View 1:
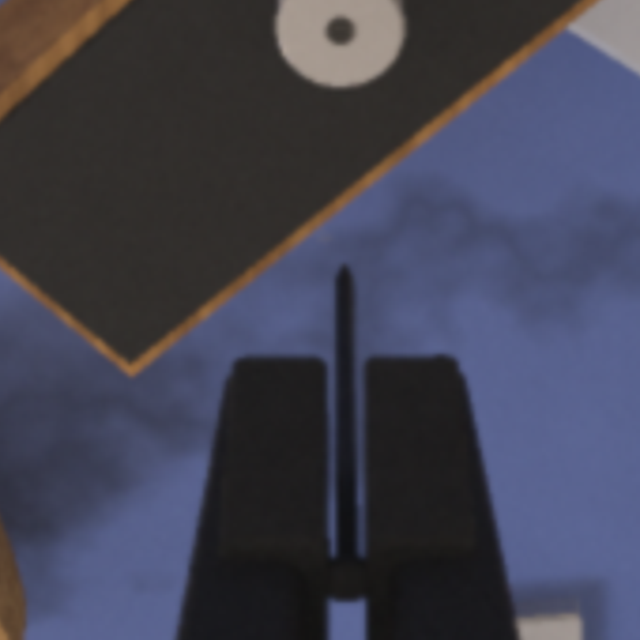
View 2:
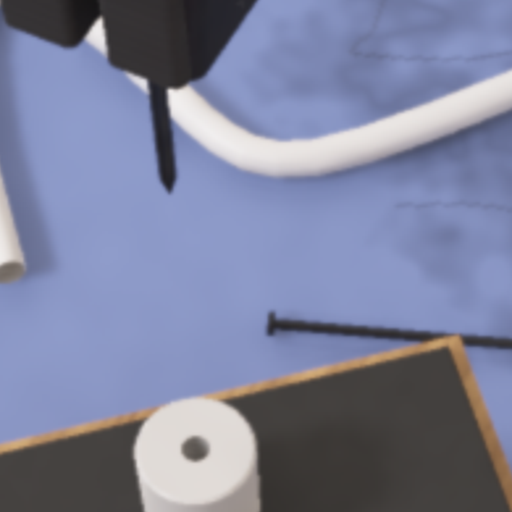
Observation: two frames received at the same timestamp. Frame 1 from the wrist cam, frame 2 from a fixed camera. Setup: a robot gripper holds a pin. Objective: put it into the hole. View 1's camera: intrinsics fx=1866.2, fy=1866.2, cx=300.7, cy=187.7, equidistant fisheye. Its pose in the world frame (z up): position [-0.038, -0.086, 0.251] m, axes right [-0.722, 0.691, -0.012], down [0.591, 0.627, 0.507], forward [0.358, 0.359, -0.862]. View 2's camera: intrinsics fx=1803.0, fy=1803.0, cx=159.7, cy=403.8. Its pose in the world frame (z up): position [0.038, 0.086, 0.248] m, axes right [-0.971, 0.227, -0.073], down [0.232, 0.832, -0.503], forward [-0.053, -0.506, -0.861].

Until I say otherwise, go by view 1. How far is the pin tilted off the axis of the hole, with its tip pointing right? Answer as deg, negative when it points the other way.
0
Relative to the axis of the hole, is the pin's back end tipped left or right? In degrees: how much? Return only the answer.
0°
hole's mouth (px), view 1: [340, 31]
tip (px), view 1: [344, 264]
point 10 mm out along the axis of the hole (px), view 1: [341, 70]
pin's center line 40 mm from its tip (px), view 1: [346, 561]
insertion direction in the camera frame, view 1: [0.01, -0.51, 0.86]
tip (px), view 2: [169, 193]
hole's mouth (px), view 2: [195, 448]
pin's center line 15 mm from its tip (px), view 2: [158, 91]
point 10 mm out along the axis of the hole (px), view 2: [190, 406]
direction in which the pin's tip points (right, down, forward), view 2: [0.07, 0.50, 0.86]
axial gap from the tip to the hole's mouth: 49.9 mm
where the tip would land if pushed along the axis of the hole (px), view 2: [198, 444]
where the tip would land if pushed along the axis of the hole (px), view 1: [341, 25]
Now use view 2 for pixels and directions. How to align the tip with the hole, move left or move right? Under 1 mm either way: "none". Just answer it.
none
